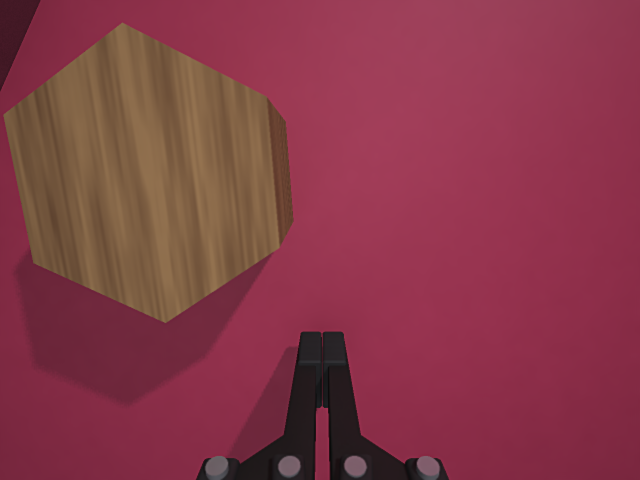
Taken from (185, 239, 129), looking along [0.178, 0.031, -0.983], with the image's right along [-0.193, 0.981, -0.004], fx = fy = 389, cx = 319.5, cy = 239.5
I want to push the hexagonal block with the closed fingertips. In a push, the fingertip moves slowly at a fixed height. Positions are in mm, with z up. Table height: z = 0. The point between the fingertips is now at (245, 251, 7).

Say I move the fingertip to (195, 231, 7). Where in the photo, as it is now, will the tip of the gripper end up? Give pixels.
(288, 196)

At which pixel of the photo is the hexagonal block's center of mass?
(181, 180)

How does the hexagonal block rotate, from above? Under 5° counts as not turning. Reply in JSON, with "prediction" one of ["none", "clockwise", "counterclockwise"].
{"prediction": "counterclockwise"}

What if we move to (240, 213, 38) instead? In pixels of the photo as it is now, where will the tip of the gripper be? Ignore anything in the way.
(178, 364)
